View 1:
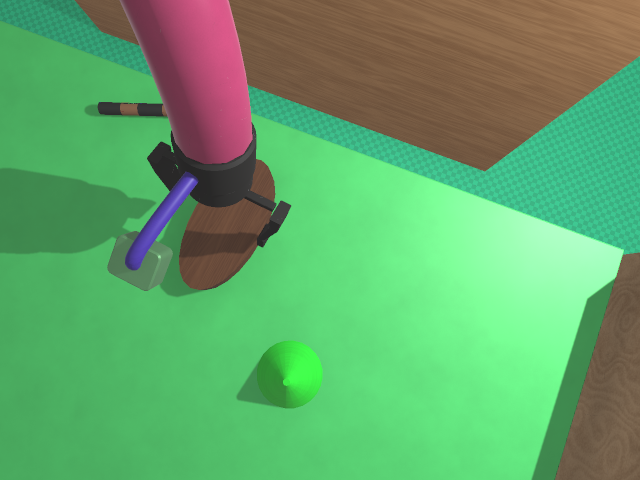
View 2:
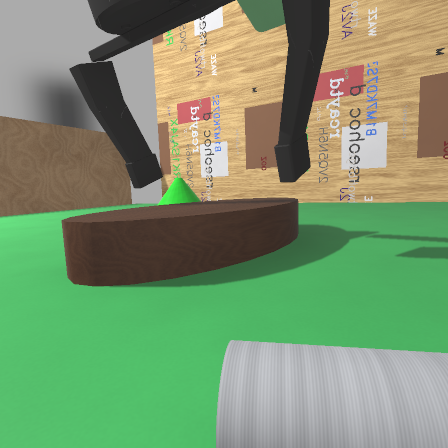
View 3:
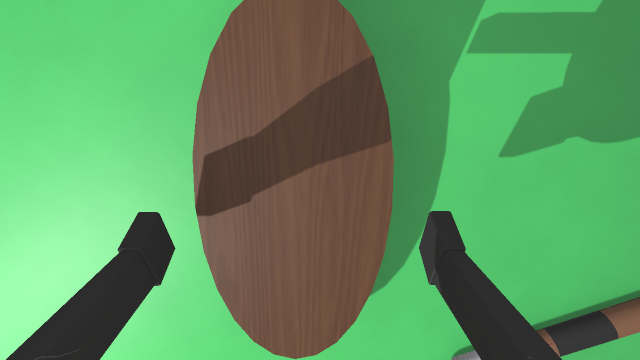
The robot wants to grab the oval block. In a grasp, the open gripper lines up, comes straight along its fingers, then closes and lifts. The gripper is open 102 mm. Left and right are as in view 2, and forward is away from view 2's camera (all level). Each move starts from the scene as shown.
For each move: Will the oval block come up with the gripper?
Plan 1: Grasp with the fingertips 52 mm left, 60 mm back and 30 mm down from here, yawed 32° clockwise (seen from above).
No.
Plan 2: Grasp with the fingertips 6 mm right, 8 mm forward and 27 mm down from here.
Yes.
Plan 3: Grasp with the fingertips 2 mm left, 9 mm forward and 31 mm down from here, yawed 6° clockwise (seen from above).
Yes.
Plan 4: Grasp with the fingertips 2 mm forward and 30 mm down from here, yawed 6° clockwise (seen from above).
Yes.
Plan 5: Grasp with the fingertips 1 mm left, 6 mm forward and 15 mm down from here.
Yes.
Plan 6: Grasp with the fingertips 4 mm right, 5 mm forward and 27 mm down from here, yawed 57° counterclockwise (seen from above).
No.
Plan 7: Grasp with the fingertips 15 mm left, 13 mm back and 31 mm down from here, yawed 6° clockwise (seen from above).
Yes.
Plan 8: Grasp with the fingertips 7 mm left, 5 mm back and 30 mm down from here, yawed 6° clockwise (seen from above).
Yes.
